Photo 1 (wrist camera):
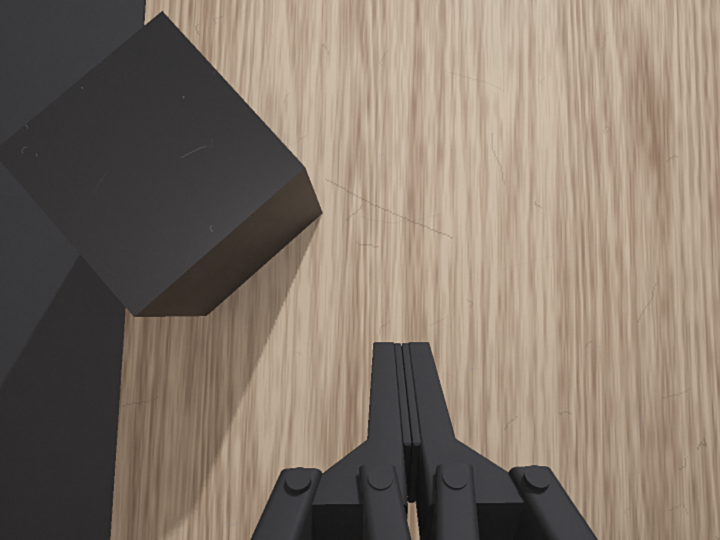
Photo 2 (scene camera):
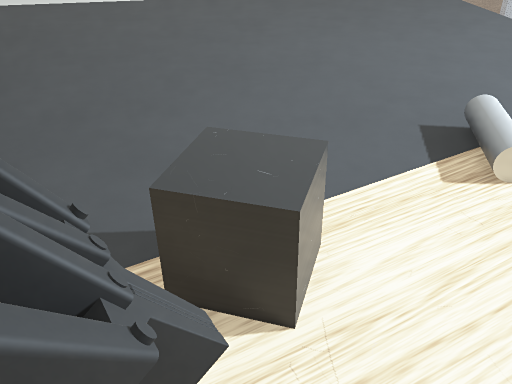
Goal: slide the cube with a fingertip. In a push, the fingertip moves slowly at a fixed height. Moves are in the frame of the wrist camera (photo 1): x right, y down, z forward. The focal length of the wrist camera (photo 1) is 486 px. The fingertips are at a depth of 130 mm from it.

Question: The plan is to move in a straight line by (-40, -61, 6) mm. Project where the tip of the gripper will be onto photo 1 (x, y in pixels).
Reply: (255, 147)

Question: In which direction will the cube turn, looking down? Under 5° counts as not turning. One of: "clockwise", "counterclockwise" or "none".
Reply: counterclockwise
